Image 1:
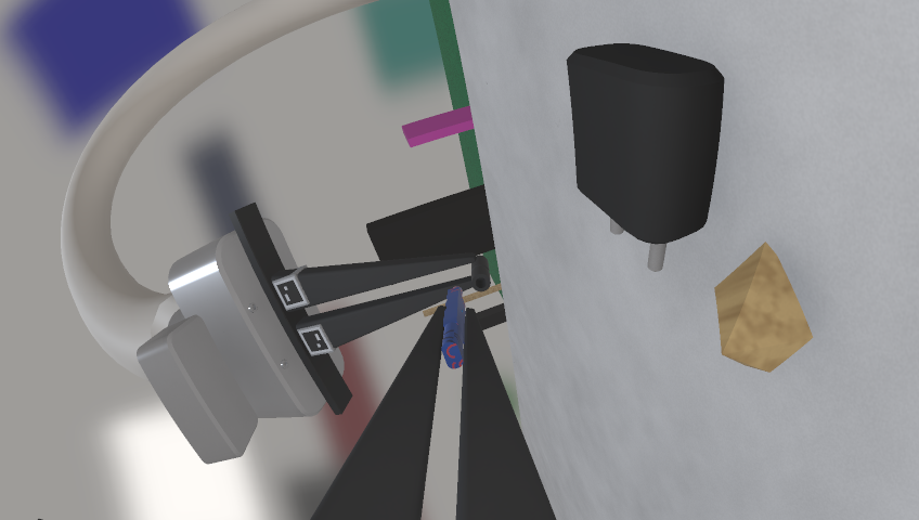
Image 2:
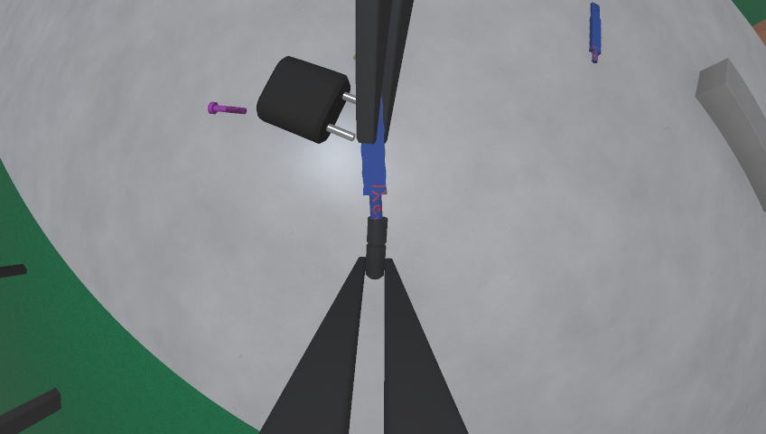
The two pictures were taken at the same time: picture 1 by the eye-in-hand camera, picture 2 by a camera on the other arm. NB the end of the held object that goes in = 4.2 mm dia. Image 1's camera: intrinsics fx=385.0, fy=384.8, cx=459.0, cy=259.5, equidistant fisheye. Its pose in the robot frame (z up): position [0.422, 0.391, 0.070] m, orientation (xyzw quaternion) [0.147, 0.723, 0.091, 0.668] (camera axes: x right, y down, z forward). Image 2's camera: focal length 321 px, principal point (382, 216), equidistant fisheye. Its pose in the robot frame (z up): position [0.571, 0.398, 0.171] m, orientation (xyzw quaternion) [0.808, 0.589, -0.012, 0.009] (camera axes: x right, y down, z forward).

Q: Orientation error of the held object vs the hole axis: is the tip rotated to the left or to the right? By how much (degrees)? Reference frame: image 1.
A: left, 1°
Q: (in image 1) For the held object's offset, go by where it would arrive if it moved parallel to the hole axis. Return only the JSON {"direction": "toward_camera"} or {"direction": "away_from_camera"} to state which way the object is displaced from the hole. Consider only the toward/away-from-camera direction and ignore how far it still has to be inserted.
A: {"direction": "away_from_camera"}
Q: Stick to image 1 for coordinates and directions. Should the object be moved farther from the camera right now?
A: No
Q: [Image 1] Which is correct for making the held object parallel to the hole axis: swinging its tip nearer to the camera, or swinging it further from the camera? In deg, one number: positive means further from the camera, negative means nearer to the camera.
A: -7
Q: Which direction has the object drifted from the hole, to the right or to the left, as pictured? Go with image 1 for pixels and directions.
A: It has drifted to the left.
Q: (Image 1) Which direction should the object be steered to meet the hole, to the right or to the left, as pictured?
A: It should be steered to the right.
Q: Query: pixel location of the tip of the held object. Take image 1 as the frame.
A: (457, 291)
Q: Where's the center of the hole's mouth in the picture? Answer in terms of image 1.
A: (481, 282)
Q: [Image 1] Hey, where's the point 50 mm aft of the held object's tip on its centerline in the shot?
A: (453, 347)
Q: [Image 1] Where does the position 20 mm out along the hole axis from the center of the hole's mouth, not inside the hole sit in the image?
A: (482, 305)
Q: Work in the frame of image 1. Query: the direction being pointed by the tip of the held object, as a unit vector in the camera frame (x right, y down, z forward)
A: [0.02, -0.22, 0.98]
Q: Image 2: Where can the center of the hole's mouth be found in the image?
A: (377, 217)
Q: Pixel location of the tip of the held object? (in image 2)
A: (376, 218)
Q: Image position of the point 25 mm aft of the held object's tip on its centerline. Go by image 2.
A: (372, 144)
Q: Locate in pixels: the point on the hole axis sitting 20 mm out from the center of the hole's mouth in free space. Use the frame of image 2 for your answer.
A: (380, 164)
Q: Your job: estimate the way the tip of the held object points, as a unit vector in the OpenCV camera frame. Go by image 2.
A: [0.05, 0.98, 0.17]
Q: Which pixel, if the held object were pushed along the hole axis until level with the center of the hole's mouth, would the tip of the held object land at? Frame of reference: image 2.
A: (376, 224)
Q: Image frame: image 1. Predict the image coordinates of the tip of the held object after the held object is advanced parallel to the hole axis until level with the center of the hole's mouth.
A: (457, 289)
